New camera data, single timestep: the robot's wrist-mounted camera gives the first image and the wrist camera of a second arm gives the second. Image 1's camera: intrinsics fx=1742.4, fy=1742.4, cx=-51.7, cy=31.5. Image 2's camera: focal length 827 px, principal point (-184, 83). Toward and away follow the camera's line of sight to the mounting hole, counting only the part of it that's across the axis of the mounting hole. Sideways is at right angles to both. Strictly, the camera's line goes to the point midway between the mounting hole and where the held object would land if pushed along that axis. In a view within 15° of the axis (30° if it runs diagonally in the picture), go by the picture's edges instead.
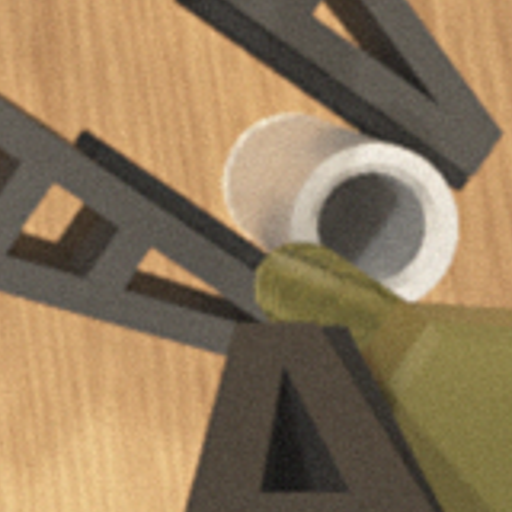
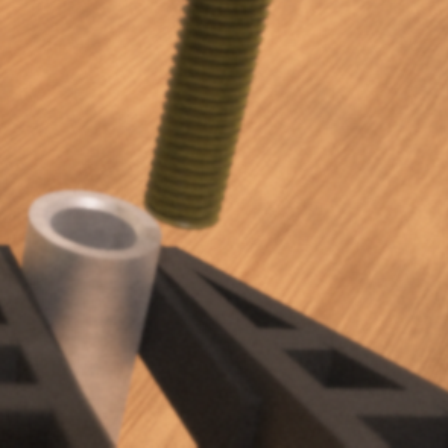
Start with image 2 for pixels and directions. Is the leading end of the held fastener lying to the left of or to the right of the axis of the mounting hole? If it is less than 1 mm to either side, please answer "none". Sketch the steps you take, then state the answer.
Leading end at (179, 212), mounting hole at (94, 222)
Gap along the axis ≈ 3.7 mm
Pushed straight in, it lands at (173, 240)
Its miss has a component of 81.2 px to the right
Scale that way ≈ 9.61 px/mm
Offset = 81.2 / 9.61 = 8.4 mm
Answer: Right

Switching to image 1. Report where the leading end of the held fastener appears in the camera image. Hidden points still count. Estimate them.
(300, 285)

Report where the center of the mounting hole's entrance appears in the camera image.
(374, 228)

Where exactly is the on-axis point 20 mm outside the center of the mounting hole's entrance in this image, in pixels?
(446, 268)

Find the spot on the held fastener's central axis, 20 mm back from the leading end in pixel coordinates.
(362, 336)

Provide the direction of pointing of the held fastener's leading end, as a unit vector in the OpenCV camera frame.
[-0.03, -0.04, 1.00]

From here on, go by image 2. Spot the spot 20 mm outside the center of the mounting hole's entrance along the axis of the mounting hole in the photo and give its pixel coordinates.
(123, 58)

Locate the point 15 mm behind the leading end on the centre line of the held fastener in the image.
(208, 84)

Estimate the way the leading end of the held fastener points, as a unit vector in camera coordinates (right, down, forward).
[-0.03, 0.92, 0.38]

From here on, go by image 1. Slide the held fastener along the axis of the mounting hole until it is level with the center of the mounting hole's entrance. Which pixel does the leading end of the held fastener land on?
(290, 278)
